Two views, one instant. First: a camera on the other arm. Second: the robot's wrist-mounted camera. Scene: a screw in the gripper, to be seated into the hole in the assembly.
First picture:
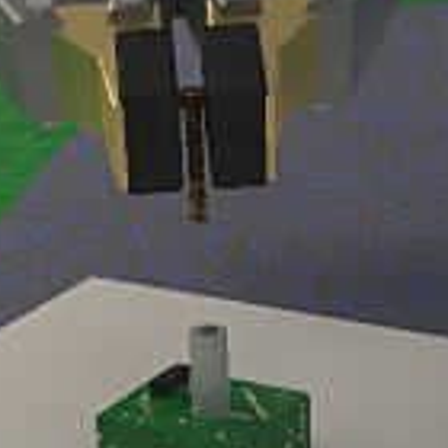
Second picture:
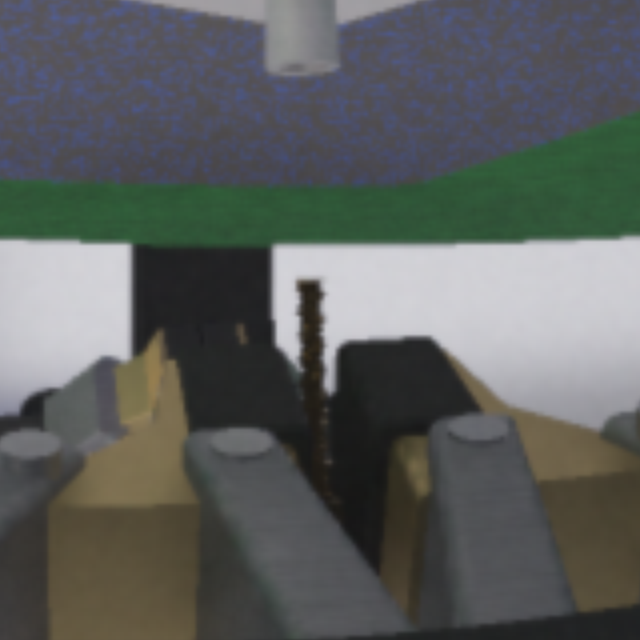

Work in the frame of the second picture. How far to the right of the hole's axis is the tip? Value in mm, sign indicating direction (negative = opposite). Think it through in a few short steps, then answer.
Tip at (310, 278), hole at (303, 68)
Gap along the axis ≈ 19.3 mm
Pushed straight in, it lands at (302, 66)
Its miss has a component of 0.9 px to the left
Scale that way ≈ 10.93 px/mm
Offset = 0.9 / 10.93 = 0.1 mm
Answer: -0.1
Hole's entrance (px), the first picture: (207, 330)
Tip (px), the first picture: (199, 222)
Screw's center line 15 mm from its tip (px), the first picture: (194, 134)
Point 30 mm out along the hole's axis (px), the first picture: (197, 161)
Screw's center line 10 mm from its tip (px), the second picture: (312, 390)
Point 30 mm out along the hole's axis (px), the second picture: (313, 397)
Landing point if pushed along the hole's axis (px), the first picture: (205, 329)
